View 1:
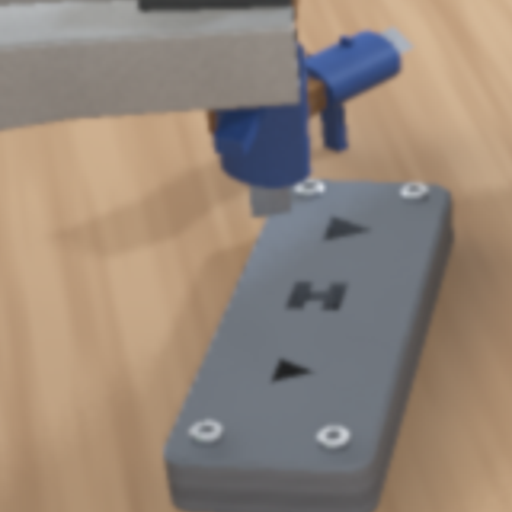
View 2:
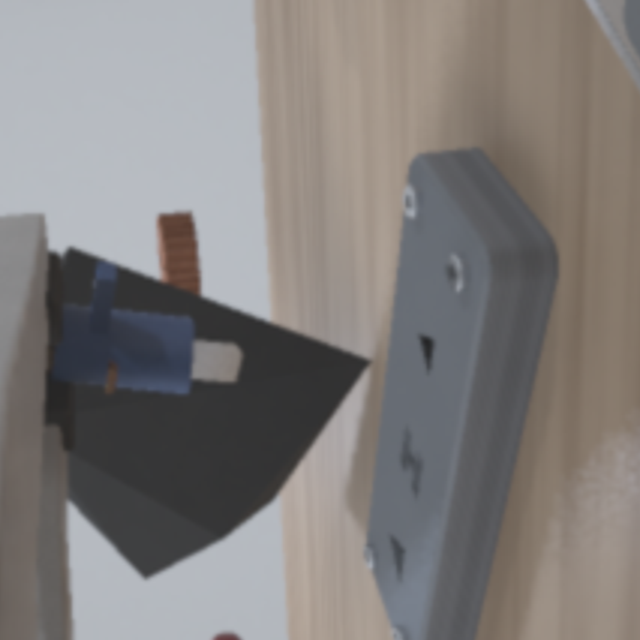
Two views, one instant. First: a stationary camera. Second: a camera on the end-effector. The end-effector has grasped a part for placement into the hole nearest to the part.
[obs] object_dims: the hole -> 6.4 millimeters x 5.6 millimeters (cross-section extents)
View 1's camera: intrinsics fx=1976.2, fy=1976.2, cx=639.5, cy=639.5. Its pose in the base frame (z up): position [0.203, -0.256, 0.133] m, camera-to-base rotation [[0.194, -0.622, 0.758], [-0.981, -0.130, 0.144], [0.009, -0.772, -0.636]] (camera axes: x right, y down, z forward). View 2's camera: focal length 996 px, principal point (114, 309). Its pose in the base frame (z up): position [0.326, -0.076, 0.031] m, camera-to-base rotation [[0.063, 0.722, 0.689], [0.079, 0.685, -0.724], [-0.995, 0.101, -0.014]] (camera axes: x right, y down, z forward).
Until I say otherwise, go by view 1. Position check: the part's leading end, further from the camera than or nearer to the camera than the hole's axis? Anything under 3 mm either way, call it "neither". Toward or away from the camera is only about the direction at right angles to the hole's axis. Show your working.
View 1: tip at (268, 208), hole at (288, 370)
View 2: tip at (238, 360), hole at (427, 350)
Let g be the gap along the axis, d the offset away from view 1's camera, and s the offset to the right in view 1
s ≈ 0.0 mm
In view 1 it looks 20.8 mm out along the axis: 0.85 g + 0.52 d = 20.8
In view 2 it looks -1.1 mm across the axis (down is positive): 0.91 d - 0.42 s = -1.1
Solving: g = 25.2 mm, d = -1.2 mm
So: neither
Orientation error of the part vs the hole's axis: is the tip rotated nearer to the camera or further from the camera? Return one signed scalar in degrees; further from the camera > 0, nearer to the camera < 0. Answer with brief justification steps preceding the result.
Tip at (268, 208)
10 mm back along its center line: (264, 144)
If it were straight, that would be at (259, 136)
The difference has a component of 7.1 px nearer to the camera
At about 3.49 px/mm, that's 7.1 / 3.49 = 2.0 mm
Its back end leans asin(2.0 / 10) = 12° that way, so its tip points further from the camera
So: 12
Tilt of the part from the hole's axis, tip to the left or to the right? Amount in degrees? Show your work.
Tip at (268, 208)
10 mm back along its center line: (264, 144)
If it were straight, that would be at (259, 136)
The difference has a component of 3.2 px to the right
At about 8.09 px/mm, that's 3.2 / 8.09 = 0.4 mm
Its back end leans asin(0.4 / 10) = 2° that way, so its tip points to the left
So: left, 2°
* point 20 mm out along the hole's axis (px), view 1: (272, 239)
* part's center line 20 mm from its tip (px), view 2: (86, 344)
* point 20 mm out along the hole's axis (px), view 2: (277, 365)
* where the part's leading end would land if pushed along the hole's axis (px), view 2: (427, 341)
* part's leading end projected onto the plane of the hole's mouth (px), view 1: (288, 375)
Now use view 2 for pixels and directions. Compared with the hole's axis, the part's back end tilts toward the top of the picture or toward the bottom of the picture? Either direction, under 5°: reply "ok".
up
